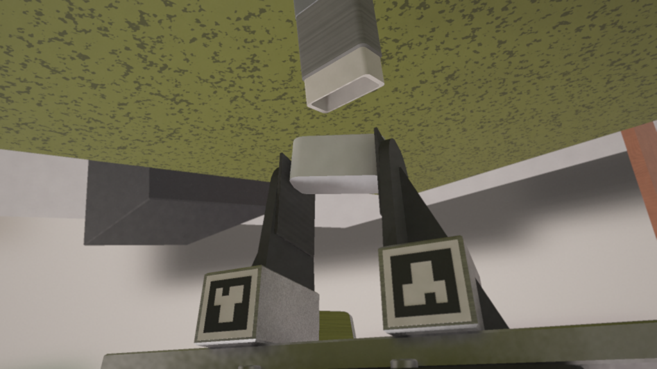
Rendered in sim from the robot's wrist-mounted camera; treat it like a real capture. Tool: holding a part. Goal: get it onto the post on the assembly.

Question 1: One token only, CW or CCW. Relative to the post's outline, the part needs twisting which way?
CCW

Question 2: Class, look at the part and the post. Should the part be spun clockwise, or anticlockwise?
anticlockwise

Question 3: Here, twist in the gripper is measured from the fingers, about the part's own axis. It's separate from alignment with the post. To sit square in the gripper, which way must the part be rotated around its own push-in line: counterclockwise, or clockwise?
It must be rotated counterclockwise, by 15 degrees.

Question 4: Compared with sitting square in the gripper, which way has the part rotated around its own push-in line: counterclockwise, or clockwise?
It has rotated clockwise, by 15 degrees.

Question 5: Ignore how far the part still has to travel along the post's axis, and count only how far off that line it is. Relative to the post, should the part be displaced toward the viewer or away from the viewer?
Toward the viewer

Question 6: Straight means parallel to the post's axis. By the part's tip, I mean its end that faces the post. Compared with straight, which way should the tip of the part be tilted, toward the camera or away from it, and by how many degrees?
Toward the camera, 7°

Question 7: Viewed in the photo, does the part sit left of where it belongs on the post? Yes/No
Yes

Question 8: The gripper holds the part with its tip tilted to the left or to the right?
The tip is tilted to the right.

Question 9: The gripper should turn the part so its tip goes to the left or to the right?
So the tip goes to the left.

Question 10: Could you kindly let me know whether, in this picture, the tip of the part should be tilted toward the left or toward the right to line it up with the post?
The tip should be tilted toward the left.
